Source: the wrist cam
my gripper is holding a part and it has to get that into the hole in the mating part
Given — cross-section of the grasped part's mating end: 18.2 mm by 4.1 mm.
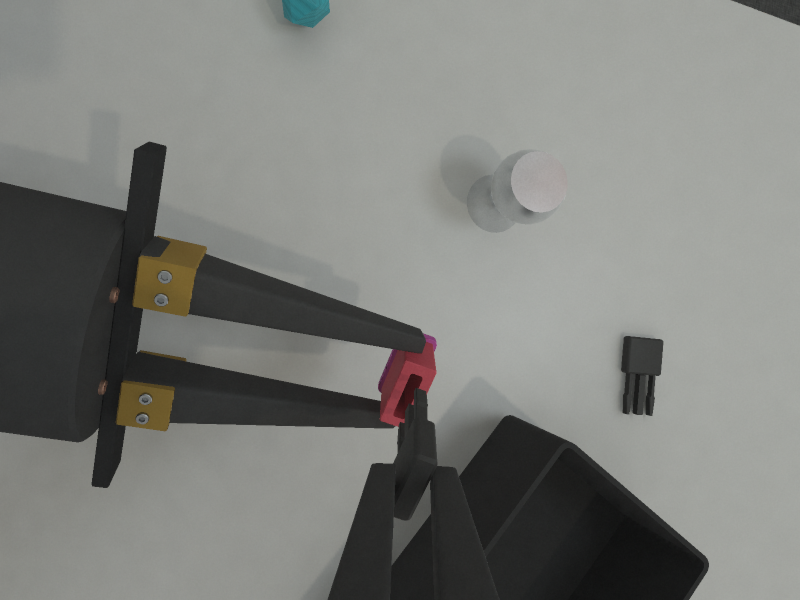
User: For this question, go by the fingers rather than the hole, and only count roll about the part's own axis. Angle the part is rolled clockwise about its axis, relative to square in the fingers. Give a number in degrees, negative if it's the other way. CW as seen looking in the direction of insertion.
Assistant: 19

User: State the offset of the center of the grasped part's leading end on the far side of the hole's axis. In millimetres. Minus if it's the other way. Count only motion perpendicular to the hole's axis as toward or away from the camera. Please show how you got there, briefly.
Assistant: Tip at (412, 408), hole at (407, 396)
Gap along the axis ≈ 10.5 mm
Pushed straight in, it lands at (411, 393)
Its miss has a component of 2.8 px nearer to the camera
Scale that way ≈ 2.42 px/mm
Offset = 2.8 / 2.42 = 1.2 mm
=> -1.2

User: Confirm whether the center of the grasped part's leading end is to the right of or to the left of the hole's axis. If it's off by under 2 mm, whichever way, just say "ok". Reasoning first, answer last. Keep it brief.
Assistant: Tip at (412, 408), hole at (407, 396)
Gap along the axis ≈ 10.5 mm
Pushed straight in, it lands at (411, 393)
Its miss has a component of 4.1 px to the right
Scale that way ≈ 2.74 px/mm
Offset = 4.1 / 2.74 = 1.5 mm
=> ok
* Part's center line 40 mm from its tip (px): (412, 482)
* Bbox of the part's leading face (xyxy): [398, 387, 426, 429]
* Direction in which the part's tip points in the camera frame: [0.02, -0.33, 0.94]
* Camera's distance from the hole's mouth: 21.0 cm
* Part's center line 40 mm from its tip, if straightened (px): (415, 483)
